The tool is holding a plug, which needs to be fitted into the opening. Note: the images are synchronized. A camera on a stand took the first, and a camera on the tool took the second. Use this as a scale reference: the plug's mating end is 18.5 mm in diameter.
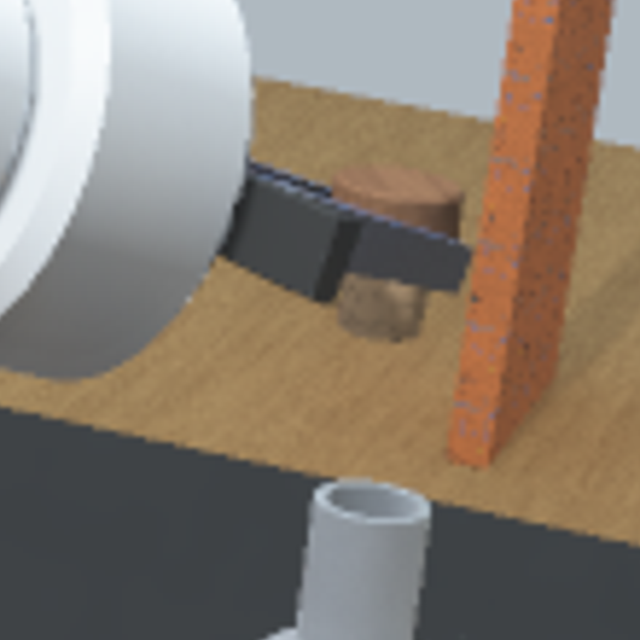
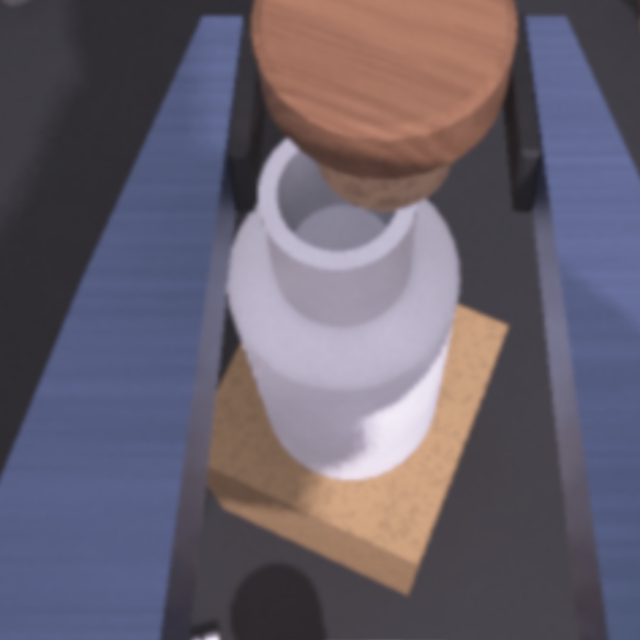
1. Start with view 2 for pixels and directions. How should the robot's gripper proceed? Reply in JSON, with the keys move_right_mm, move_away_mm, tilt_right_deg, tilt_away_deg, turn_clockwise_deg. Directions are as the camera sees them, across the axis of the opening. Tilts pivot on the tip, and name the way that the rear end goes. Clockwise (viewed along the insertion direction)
{"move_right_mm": -6.3, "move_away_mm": 10.7, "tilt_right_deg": 0, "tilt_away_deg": 0, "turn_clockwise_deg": 0}
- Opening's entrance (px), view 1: (372, 501)
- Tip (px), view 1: (378, 328)
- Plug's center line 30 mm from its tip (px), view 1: (399, 181)
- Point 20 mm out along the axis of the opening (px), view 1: (385, 410)
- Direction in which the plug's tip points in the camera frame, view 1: [-0.13, 0.95, 0.29]
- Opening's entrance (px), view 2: (338, 192)
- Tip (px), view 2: (384, 145)
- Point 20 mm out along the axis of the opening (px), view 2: (334, 137)
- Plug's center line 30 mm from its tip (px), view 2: (384, 15)
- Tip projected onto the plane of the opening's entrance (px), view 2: (381, 258)
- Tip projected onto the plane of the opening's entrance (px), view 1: (352, 519)

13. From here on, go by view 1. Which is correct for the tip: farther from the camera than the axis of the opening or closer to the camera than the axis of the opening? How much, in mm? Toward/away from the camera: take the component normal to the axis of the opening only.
Closer, 12 mm

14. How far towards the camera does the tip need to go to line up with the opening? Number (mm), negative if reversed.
-12
